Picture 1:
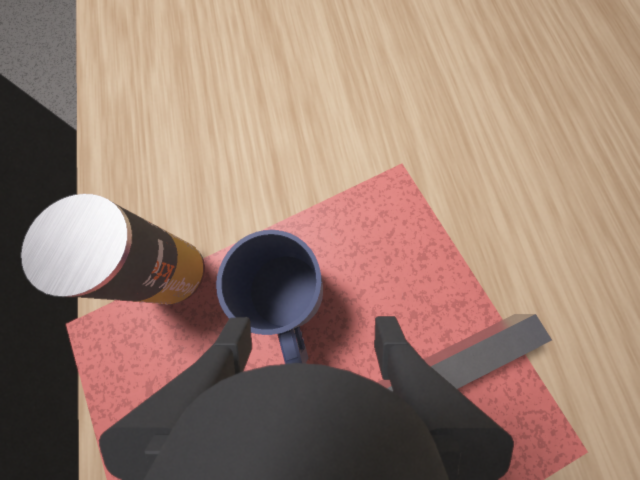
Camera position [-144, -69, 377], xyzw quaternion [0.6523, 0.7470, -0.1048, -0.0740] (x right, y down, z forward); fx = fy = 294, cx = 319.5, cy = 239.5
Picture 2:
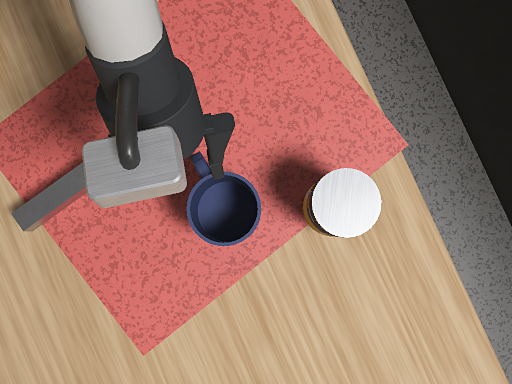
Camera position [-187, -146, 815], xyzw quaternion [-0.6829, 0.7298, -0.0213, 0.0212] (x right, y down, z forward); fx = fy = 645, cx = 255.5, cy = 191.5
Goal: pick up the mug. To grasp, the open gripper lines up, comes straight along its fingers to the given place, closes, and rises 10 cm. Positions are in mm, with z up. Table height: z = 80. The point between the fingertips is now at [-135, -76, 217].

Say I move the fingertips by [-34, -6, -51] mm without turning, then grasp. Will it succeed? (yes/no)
yes

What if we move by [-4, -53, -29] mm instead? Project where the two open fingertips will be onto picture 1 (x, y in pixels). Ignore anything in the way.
[182, 311] and [282, 310]

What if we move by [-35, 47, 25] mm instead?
[352, 272] and [492, 270]
